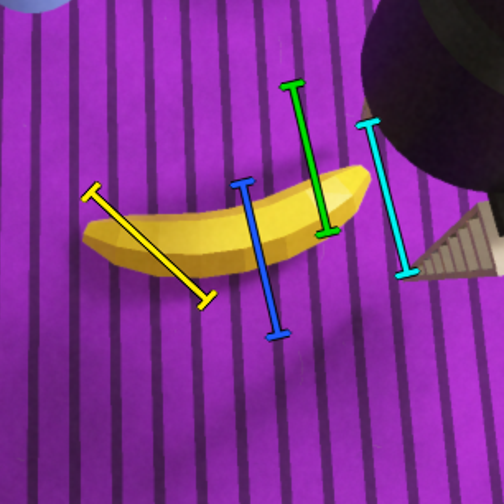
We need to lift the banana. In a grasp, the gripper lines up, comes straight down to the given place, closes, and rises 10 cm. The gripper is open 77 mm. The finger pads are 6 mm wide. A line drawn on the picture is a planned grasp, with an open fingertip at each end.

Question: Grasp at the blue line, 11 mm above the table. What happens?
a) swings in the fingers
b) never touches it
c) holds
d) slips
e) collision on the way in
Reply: c
